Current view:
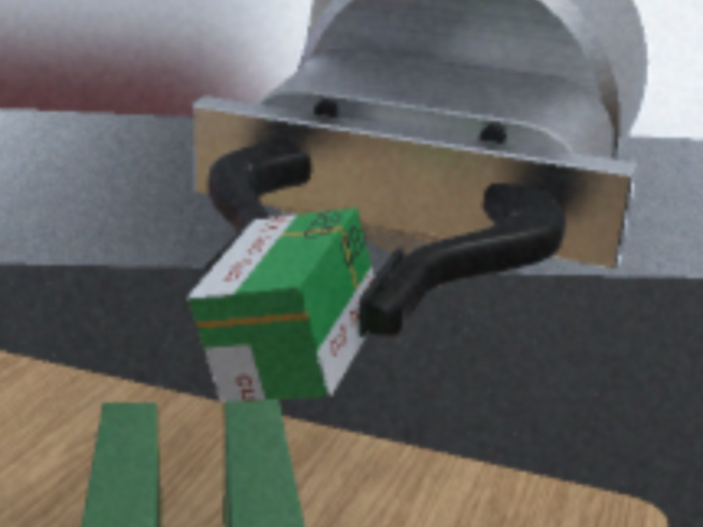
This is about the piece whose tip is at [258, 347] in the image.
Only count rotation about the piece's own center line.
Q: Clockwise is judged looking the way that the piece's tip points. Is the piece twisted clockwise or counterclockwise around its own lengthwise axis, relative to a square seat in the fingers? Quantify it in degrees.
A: clockwise, 17°

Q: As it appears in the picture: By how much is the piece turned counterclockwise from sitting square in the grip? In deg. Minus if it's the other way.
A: 17

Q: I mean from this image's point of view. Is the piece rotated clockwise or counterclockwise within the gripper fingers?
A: counterclockwise

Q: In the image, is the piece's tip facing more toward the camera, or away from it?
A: toward
